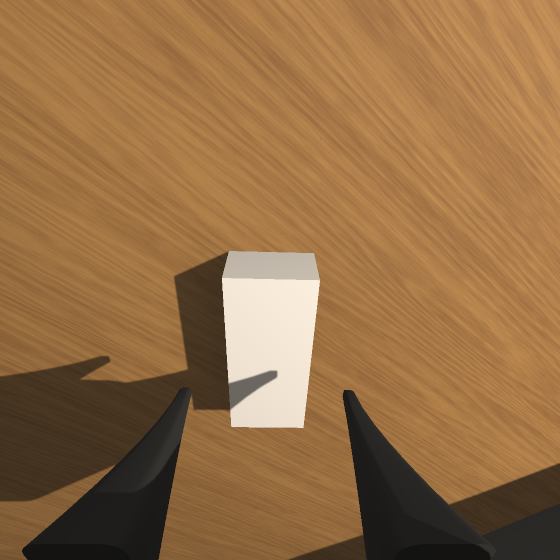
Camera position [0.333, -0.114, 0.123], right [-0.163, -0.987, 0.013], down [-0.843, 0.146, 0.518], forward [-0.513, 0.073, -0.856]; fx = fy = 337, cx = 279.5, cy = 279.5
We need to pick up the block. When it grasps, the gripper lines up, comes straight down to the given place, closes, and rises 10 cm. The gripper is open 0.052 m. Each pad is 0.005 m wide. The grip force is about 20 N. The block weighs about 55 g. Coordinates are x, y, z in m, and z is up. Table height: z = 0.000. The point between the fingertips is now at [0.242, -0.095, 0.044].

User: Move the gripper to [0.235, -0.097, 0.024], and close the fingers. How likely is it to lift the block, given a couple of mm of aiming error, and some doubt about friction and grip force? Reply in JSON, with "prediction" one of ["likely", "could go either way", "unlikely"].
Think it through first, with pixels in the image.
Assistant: Open fingertips: [210, 362] and [339, 365]
Their height above the table: 0.024 m
Way in: clear.
Between the pads: nothing. They close 0.003 m short of it.
Answer: {"prediction": "unlikely"}
